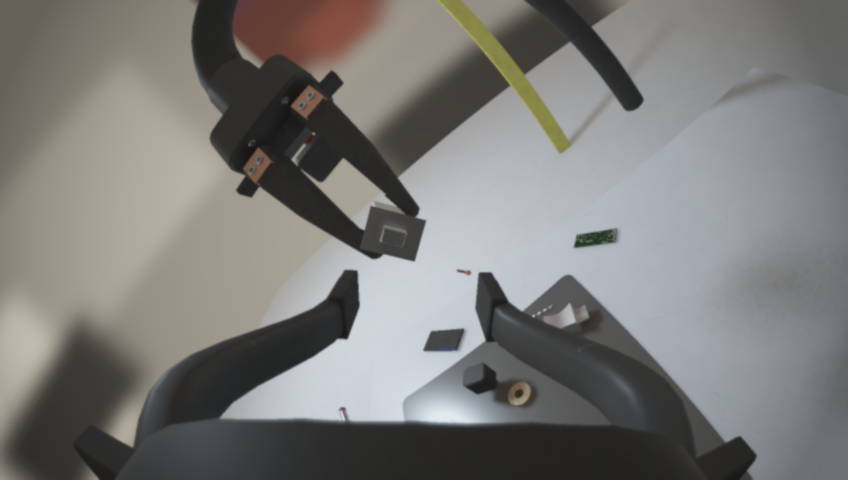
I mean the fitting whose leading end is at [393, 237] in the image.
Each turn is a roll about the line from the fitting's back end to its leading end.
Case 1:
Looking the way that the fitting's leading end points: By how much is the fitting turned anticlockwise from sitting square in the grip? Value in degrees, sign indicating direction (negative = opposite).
-26

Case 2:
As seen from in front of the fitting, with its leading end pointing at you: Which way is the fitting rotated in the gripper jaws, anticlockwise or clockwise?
anticlockwise

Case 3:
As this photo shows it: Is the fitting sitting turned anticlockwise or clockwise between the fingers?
anticlockwise
